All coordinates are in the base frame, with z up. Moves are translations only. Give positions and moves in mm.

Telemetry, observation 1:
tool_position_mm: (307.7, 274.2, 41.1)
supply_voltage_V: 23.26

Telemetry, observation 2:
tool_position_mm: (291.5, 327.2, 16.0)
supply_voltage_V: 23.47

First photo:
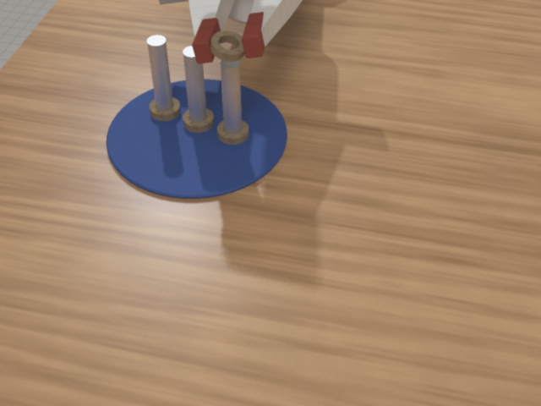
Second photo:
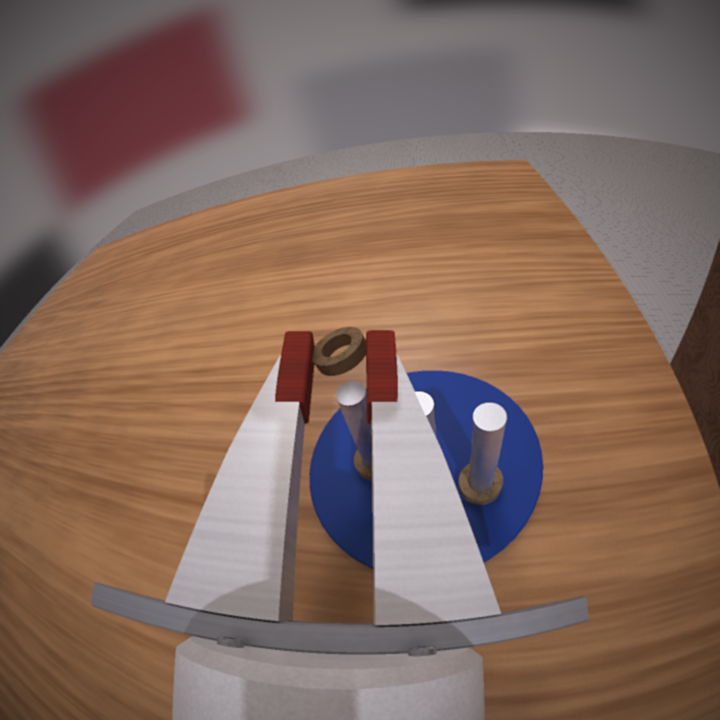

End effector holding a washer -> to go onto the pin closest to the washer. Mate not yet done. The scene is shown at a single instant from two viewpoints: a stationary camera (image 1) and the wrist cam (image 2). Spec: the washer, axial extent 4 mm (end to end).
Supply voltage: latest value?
23.47 V
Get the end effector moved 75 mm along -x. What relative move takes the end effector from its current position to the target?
(-75.0, 0.0, 0.0)
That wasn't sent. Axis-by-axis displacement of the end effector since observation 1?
(-16.2, 53.0, -25.1)
